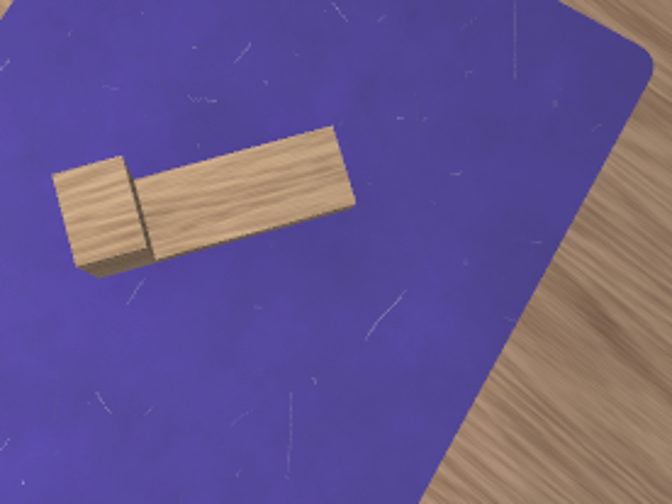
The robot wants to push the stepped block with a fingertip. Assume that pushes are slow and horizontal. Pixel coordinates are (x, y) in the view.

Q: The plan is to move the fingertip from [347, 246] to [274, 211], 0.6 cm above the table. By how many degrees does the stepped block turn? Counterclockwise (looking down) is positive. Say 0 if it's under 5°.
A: 19

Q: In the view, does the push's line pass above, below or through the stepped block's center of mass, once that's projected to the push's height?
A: Above it

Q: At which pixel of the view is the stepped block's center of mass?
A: [171, 209]

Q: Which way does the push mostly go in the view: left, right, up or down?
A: left
